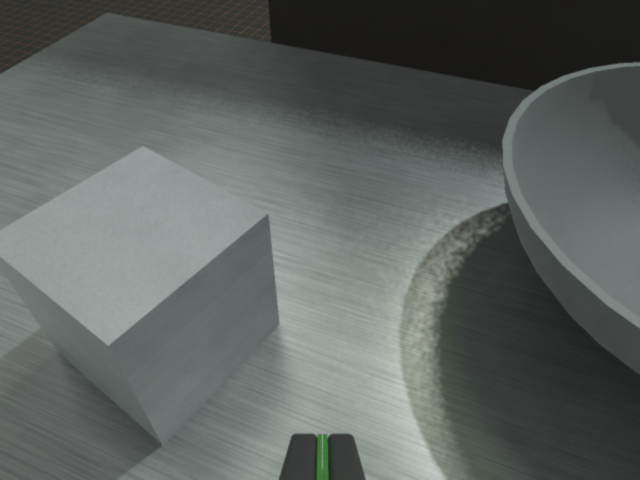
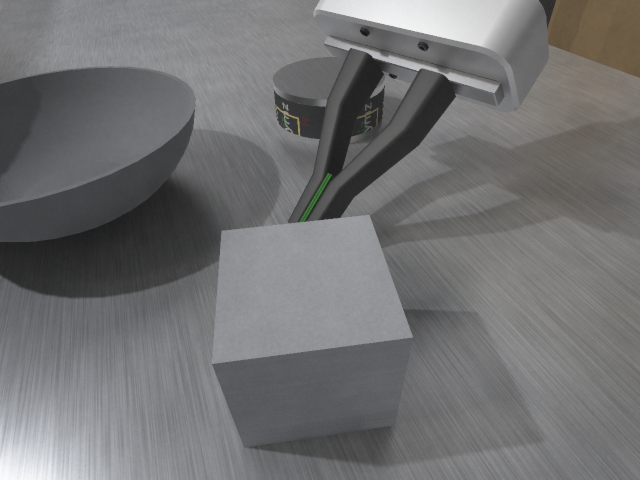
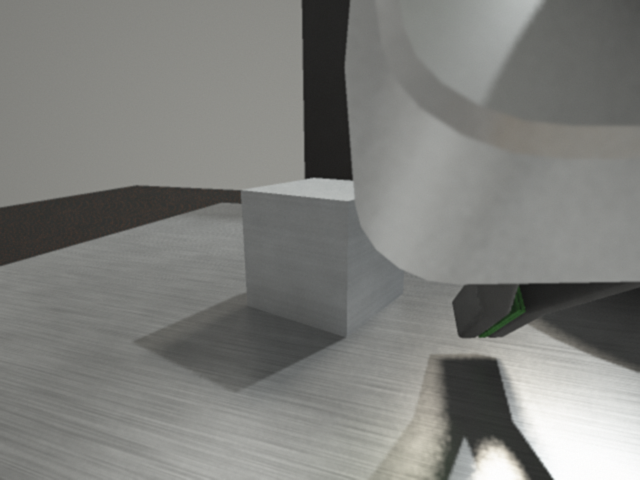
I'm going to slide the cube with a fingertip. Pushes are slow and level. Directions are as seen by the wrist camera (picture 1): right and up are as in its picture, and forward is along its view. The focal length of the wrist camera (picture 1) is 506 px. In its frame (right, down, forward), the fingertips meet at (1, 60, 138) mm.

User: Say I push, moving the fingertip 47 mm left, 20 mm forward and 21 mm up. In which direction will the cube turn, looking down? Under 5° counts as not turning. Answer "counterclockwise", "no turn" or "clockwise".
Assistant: clockwise

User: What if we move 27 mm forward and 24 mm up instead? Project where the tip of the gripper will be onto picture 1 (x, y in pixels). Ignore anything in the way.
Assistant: (322, 349)
